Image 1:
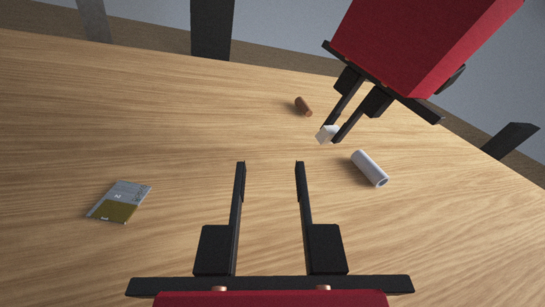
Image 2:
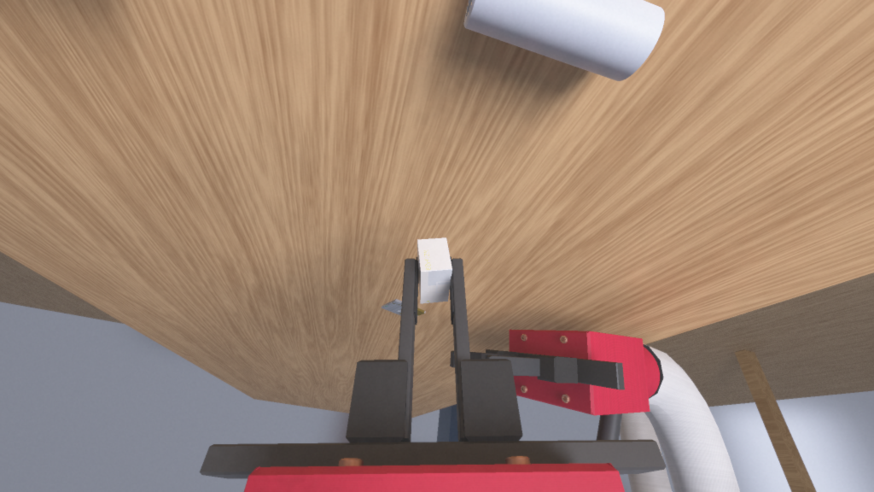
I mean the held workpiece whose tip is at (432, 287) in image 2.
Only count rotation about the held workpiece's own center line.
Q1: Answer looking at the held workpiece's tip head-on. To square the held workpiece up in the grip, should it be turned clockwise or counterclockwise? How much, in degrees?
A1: counterclockwise, 6°
